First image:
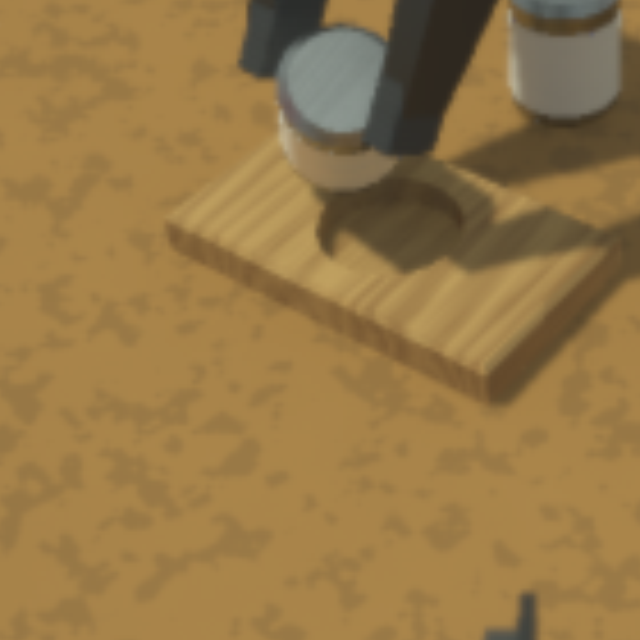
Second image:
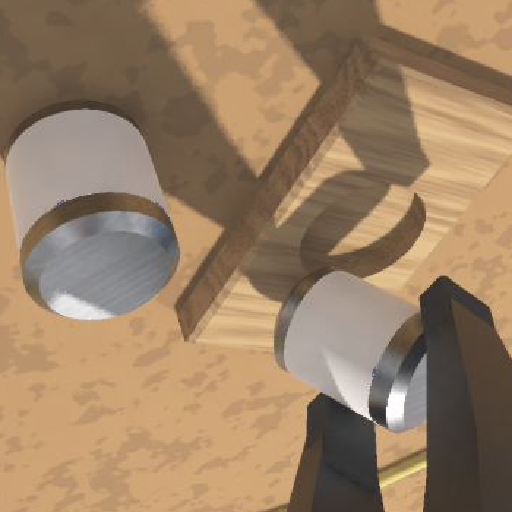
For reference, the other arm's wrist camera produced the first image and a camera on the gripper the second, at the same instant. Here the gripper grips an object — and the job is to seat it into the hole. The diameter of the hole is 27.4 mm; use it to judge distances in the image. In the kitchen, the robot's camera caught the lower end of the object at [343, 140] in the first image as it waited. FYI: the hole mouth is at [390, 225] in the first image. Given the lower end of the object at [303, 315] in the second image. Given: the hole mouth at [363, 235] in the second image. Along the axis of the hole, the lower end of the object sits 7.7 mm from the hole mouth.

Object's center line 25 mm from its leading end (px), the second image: [409, 369]
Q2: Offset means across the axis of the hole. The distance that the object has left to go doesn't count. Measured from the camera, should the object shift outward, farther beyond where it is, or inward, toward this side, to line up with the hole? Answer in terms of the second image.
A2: Inward
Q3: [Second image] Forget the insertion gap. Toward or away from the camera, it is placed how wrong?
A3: Too far away from the camera
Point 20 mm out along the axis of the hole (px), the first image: [381, 139]
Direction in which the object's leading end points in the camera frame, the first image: [-0.14, 0.24, 0.96]
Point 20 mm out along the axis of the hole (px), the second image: [404, 310]
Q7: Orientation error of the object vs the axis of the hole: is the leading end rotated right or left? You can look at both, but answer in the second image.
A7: Left
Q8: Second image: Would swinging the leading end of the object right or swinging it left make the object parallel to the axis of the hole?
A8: Right
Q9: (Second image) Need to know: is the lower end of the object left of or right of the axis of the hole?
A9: Left
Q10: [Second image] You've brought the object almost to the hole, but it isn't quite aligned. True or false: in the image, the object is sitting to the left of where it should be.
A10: True
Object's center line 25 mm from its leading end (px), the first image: [342, 91]
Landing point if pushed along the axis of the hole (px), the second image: [291, 286]
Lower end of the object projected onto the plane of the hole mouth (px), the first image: [347, 171]
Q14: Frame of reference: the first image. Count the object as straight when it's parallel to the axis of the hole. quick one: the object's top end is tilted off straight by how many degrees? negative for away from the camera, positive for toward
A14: +33°
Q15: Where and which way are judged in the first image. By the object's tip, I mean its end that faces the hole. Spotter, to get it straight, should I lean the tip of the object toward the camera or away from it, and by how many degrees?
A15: Toward the camera, 33°
